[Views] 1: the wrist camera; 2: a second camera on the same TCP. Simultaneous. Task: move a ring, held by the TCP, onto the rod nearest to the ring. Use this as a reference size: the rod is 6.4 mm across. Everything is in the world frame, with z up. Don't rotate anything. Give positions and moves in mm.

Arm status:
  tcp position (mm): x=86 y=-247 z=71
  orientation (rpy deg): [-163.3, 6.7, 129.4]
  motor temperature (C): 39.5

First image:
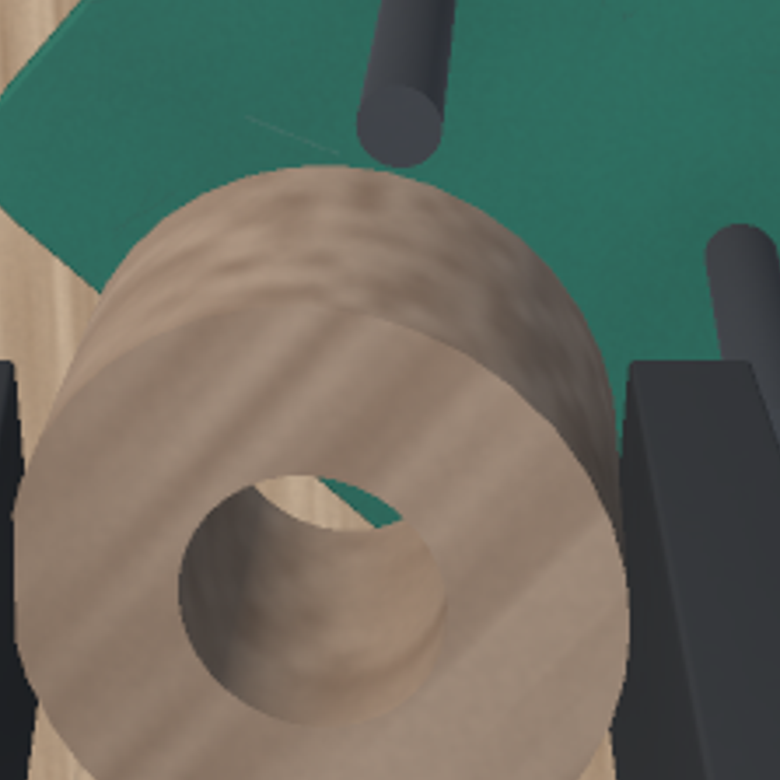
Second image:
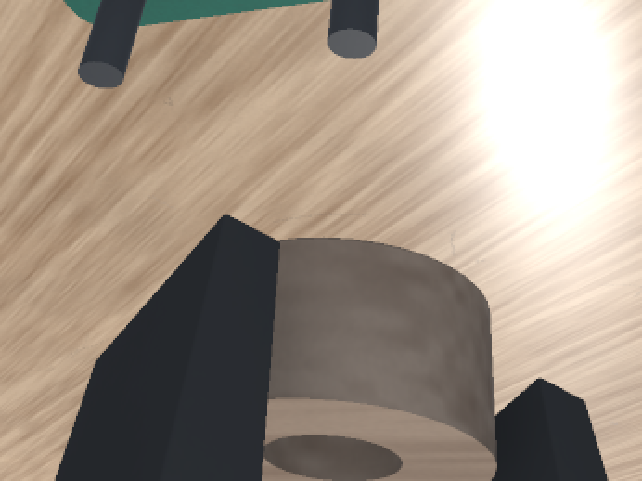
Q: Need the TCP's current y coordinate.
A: -247
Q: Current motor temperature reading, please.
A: 39.5 C
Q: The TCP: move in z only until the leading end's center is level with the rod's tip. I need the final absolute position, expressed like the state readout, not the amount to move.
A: x=86 y=-247 z=38
